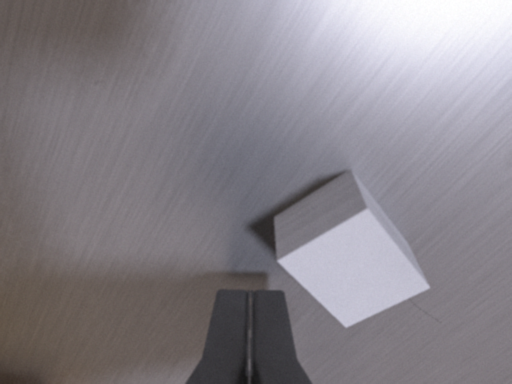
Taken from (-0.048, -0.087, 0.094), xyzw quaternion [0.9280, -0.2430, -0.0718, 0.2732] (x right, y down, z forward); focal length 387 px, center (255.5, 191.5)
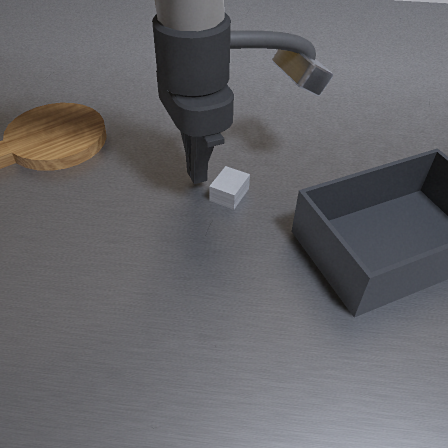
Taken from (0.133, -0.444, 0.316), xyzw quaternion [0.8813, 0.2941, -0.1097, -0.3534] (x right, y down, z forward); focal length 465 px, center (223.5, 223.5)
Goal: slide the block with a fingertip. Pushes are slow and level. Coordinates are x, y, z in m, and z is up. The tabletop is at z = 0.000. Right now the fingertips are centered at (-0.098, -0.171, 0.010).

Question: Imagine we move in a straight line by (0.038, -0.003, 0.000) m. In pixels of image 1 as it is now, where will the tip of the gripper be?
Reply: (364, 269)

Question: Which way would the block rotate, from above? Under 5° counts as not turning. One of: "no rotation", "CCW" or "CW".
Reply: CCW
